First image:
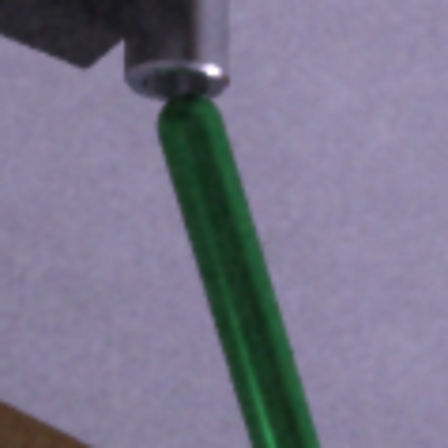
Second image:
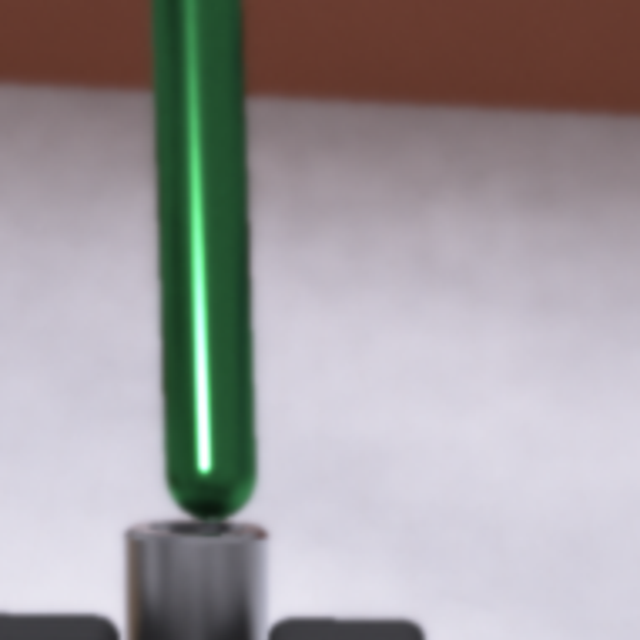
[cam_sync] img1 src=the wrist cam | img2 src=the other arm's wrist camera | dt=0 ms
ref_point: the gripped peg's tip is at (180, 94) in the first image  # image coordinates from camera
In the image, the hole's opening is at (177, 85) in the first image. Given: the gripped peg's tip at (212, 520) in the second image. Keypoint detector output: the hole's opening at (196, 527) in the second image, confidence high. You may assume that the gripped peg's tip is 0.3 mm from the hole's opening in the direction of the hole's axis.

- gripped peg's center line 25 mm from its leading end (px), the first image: (270, 392)
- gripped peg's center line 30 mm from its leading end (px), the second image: (197, 25)
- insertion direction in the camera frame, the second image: [-0.02, 0.97, 0.26]
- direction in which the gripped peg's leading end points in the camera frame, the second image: [0.03, 1.00, -0.05]
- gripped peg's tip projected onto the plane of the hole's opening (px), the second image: (212, 525)
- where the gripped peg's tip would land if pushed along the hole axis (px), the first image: (180, 90)
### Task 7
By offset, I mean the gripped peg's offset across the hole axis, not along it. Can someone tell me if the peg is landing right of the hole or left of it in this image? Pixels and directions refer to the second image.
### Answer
It's landing right of it.
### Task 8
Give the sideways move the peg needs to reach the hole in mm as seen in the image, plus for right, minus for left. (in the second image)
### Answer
-0.9 mm
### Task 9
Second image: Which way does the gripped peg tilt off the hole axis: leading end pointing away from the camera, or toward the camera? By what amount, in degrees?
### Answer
toward, 18.0 degrees
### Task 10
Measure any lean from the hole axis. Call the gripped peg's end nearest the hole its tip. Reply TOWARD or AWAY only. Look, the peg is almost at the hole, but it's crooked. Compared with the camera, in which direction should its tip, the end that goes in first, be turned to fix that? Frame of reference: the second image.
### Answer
AWAY
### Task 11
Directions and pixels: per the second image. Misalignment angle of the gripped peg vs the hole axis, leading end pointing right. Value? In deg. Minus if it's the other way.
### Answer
1.6
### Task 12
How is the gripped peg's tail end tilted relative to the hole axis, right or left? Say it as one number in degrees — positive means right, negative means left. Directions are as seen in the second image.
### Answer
-1.6
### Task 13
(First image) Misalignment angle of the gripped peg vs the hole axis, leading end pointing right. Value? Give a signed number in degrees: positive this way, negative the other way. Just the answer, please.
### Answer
-17.3
